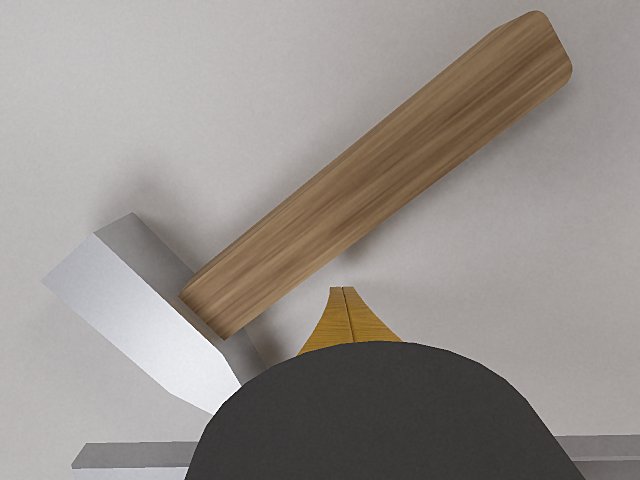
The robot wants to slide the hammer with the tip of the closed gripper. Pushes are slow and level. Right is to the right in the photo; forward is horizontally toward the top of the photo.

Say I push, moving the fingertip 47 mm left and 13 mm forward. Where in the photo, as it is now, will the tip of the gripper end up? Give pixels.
(230, 265)

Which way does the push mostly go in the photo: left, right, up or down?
left

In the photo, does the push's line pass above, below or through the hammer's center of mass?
Above it

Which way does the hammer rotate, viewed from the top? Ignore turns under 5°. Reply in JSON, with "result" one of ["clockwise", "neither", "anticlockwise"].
{"result": "anticlockwise"}

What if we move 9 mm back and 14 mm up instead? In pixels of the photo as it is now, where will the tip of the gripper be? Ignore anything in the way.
(343, 329)

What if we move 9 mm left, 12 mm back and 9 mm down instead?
(321, 306)
